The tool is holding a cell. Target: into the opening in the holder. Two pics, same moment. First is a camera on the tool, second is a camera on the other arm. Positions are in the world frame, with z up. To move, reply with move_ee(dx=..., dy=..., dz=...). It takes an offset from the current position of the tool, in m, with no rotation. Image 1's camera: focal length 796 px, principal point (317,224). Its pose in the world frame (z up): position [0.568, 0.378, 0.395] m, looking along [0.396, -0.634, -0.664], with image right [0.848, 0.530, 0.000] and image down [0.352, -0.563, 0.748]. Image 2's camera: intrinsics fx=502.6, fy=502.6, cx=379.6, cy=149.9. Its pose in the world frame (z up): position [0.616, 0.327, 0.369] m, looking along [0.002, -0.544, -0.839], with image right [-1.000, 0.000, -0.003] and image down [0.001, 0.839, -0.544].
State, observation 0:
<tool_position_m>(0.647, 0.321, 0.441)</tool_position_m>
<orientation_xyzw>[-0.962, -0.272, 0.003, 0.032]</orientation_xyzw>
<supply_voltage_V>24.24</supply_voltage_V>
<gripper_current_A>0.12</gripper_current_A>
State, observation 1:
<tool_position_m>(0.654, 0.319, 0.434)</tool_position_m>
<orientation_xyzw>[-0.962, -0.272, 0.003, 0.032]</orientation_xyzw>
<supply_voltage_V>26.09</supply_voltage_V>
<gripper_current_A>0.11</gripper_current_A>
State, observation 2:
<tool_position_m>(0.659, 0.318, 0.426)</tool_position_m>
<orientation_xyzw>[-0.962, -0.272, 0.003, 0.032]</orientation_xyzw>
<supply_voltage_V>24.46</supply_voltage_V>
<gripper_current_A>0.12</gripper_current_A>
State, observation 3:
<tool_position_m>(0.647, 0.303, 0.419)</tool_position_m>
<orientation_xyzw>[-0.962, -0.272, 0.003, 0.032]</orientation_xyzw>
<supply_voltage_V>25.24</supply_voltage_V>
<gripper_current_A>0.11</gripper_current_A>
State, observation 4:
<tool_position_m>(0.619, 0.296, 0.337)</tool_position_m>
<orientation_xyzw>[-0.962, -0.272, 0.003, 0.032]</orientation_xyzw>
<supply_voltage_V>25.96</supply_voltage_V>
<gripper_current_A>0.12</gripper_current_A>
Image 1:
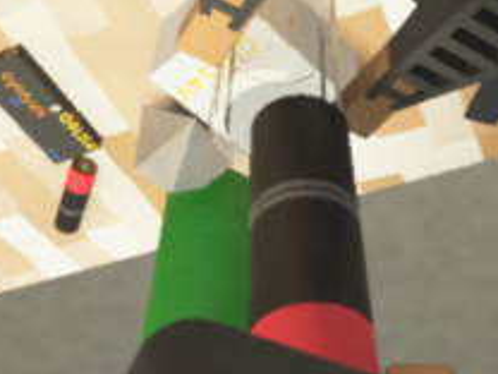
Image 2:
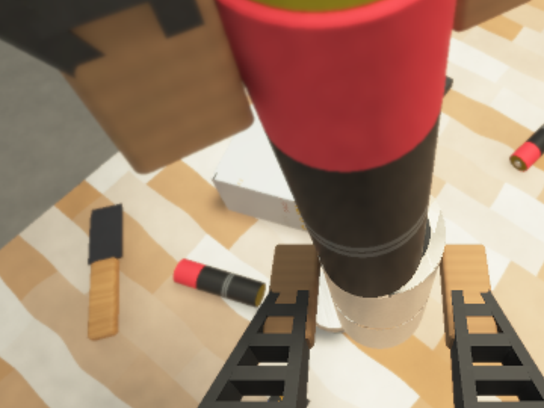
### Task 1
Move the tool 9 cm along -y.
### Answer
move_ee(dx=0.000, dy=-0.090, dz=0.000)

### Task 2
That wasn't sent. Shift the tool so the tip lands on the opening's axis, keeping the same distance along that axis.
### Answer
move_ee(dx=-0.002, dy=-0.006, dz=0.000)

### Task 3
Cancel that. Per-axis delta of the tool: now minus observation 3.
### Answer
(-0.028, -0.007, -0.082)

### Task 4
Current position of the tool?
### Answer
(0.619, 0.296, 0.337)
